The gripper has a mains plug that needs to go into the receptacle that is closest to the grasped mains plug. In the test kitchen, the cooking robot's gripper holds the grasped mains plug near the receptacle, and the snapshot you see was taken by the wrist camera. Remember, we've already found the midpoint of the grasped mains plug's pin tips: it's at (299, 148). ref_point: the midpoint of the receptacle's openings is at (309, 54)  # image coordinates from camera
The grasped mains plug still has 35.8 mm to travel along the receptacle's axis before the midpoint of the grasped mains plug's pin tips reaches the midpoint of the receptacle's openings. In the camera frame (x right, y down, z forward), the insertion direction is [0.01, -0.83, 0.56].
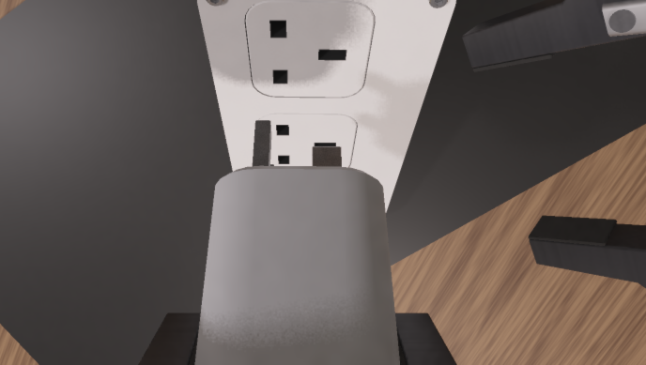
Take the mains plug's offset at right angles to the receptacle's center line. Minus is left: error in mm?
-2.6 mm

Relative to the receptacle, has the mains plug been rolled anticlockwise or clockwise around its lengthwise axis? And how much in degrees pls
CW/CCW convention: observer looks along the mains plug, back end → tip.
0 degrees

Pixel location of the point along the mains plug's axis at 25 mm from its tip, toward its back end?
(298, 231)

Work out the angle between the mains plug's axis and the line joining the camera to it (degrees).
57 degrees

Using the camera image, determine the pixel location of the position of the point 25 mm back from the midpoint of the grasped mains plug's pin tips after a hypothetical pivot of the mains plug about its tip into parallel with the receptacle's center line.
(298, 231)

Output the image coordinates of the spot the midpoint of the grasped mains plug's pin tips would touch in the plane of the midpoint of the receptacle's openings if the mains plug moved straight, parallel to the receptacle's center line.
(301, 55)
